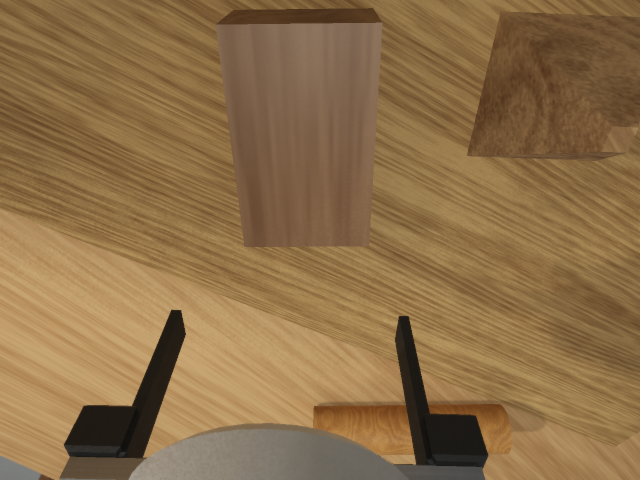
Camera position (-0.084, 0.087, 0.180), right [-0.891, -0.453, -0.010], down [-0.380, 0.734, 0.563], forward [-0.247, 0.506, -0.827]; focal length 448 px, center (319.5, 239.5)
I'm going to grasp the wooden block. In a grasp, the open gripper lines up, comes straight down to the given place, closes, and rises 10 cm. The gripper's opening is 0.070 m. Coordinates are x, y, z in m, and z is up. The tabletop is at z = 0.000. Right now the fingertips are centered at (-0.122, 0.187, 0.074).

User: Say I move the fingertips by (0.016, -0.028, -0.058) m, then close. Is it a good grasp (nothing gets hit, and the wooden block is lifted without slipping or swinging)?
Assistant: Yes

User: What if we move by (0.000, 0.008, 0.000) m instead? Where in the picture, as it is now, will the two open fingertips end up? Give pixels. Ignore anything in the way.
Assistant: (177, 334) and (384, 340)

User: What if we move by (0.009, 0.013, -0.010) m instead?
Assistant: (155, 315) and (351, 321)
